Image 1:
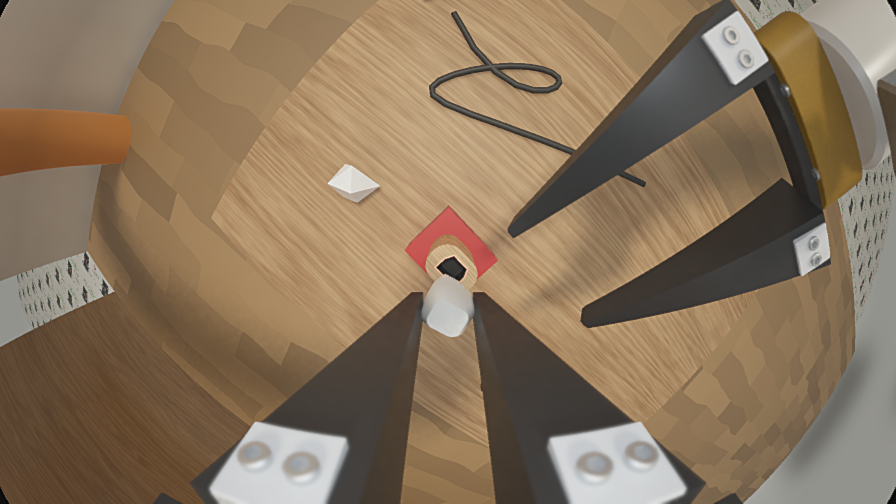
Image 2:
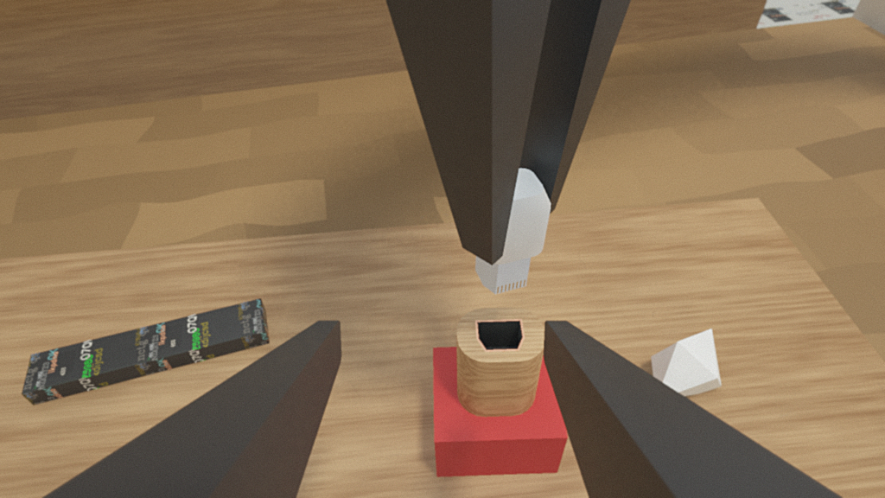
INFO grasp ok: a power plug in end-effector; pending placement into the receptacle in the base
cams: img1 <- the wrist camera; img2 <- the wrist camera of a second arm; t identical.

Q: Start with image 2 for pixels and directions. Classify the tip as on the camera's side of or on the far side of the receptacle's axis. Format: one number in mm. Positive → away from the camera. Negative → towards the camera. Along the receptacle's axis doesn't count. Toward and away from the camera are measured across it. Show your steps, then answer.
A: Image 2: tip at [503, 277], receptacle at [500, 335]
Image 1: tip at [448, 288], receptacle at [452, 269]
Let g be the gap along the axis, d the offset away from image 2's camera, and s the offset to the right in image 2
s ≈ -0.7 mm
In image 2 it looks 20.2 mm out along the axis: 0.59 g + 0.81 d = 20.2
In image 1 it looks -2.4 mm across the axis (right is positive): -0.85 d - 0.53 s = -2.4
Solving: g = 29.8 mm, d = 3.3 mm
=> +3.3
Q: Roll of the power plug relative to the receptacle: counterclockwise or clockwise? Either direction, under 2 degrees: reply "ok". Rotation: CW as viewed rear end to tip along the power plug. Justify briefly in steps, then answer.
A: Across its tip, its midline runs from [481, 283] to [524, 272]
Matched to the receptacle, that would run from [480, 277] to [526, 277]
So it's rolled about 17° counterclockwise
=> Counterclockwise
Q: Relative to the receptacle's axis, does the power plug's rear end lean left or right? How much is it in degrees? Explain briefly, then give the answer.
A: Tip at [503, 277]
30 mm back along its center line: [511, 214]
If it were straight, that would be at [508, 213]
The difference has a component of 2.5 px right
At about 3.19 px/mm, that's 2.5 / 3.19 = 0.8 mm
Its rear end leans asin(0.8 / 30) = 2° that way, so its tip points left
=> Right, 2 degrees
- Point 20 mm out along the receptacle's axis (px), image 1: [453, 279]
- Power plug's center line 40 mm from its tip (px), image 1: [447, 317]
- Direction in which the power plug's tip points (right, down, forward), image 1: [0.02, -0.19, 0.98]
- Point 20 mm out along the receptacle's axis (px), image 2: [503, 302]
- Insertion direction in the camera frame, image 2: [0.02, 0.70, 0.71]
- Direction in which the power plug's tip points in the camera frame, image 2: [0.00, 0.70, 0.72]
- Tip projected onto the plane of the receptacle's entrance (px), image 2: [499, 328]
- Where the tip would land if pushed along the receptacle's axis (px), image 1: [449, 273]
